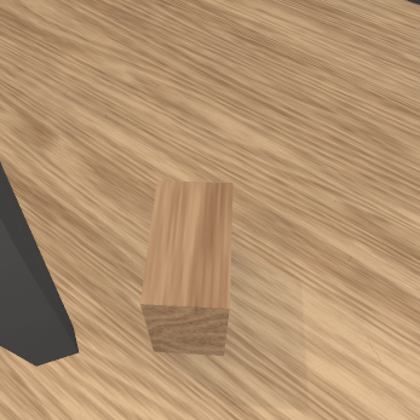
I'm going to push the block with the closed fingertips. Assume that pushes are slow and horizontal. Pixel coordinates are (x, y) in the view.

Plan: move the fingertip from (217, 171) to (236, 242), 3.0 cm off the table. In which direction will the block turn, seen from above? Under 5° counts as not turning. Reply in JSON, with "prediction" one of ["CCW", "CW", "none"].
{"prediction": "CW"}
